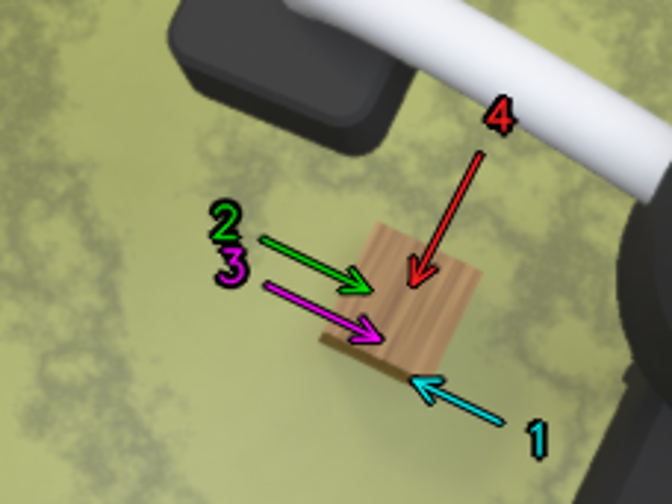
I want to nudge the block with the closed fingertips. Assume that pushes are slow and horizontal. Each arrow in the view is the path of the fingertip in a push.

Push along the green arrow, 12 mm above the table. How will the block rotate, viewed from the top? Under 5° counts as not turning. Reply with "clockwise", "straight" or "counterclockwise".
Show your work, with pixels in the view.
The push goes from [262, 239] to [367, 290].
In the view, it goes mostly right.
The center of mass is at [399, 307].
The push's line passes through the center of mass.
Pushing right, through the center of mass, slides it with almost no turn.
Answer: straight
